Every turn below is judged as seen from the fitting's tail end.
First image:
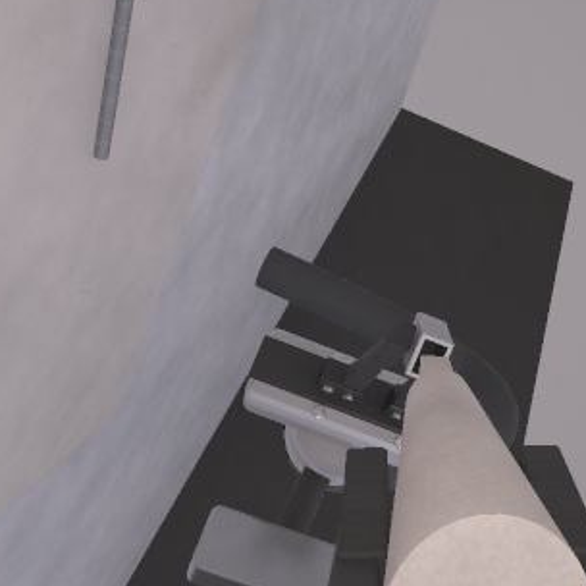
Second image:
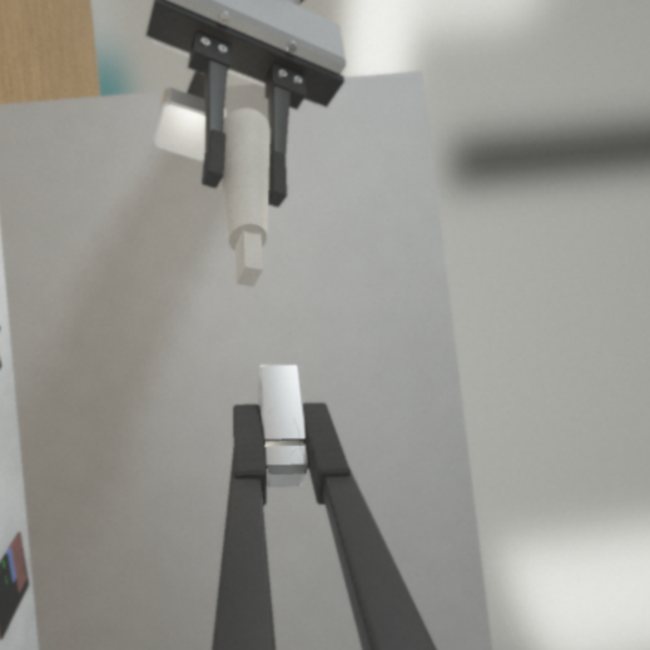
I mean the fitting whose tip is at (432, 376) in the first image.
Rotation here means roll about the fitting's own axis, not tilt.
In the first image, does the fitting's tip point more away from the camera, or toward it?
Away
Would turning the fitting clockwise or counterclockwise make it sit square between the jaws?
Counterclockwise
